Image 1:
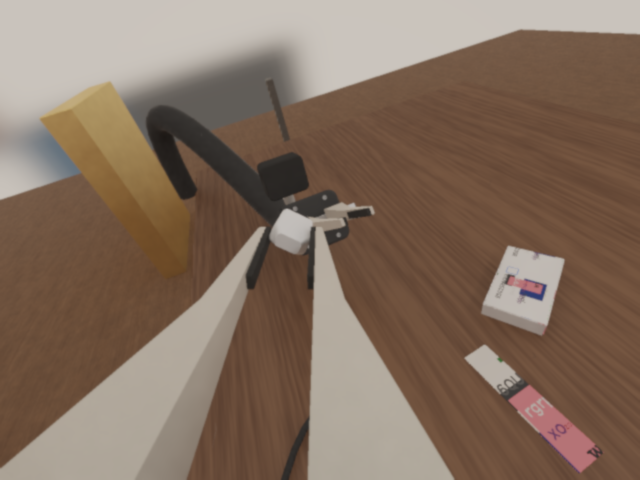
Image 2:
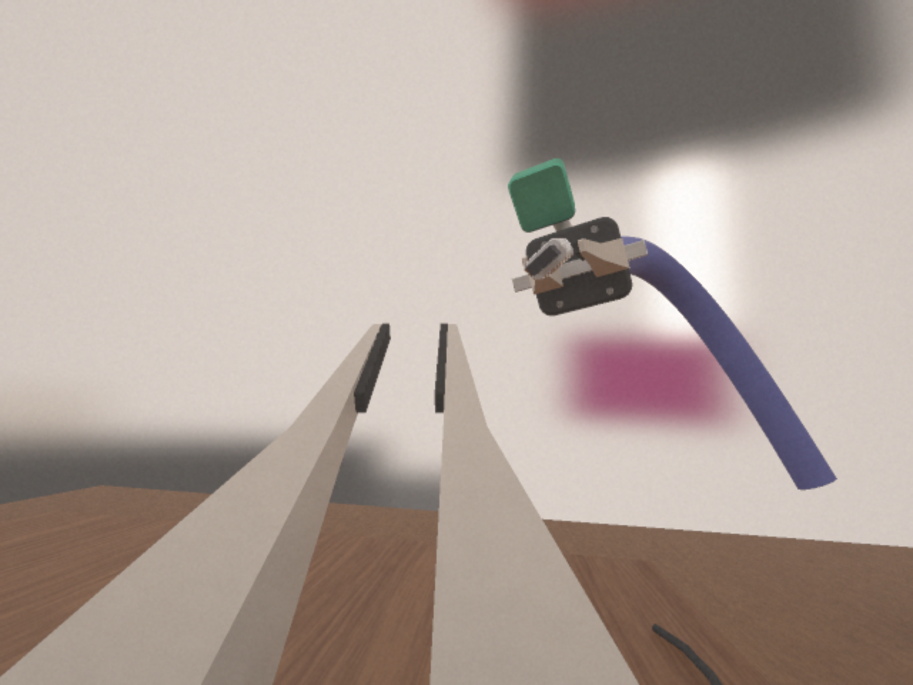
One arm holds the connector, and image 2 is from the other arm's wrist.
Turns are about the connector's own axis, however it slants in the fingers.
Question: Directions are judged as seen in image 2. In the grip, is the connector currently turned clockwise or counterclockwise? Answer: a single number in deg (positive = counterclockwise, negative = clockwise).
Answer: 26

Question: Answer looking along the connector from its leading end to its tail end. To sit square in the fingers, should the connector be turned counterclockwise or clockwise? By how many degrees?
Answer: clockwise, 26°

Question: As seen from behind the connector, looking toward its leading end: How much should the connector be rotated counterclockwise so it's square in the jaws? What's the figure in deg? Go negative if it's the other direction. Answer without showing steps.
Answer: 26

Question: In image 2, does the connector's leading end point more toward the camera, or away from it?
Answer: toward
